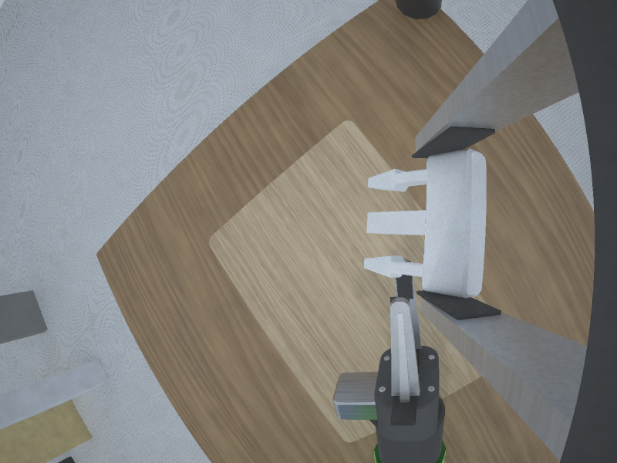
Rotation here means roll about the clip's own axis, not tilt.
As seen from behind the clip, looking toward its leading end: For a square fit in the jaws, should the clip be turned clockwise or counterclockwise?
Counterclockwise
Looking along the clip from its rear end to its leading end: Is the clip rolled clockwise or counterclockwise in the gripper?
Clockwise
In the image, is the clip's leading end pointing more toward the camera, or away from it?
Away
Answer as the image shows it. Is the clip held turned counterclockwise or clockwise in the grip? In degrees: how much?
Clockwise, 5°
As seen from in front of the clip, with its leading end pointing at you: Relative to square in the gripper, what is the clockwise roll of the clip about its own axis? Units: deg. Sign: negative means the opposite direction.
-5
